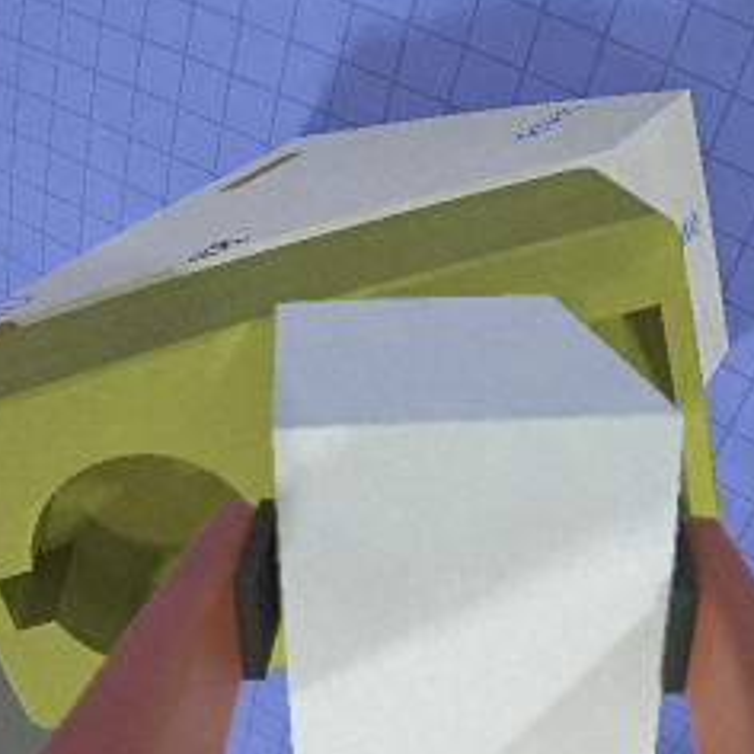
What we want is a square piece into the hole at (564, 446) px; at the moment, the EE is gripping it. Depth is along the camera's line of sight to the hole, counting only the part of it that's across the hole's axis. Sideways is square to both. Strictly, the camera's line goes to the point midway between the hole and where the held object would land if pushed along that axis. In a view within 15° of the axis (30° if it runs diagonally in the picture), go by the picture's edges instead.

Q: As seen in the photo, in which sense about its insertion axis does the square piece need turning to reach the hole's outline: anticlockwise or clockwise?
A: anticlockwise
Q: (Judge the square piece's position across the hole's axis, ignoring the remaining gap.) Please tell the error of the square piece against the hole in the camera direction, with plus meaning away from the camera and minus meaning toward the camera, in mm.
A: -19.9 mm
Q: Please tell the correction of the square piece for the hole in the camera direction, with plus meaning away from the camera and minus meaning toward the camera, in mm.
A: +19.9 mm
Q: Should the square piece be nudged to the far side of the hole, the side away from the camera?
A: Yes
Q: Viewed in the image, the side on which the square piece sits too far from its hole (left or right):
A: Left
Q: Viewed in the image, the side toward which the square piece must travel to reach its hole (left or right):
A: Right
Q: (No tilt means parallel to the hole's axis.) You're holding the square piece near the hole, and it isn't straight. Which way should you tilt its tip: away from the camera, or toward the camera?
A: toward
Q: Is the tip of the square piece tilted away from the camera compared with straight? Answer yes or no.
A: yes
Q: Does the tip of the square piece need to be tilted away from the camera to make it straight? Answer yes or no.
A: no
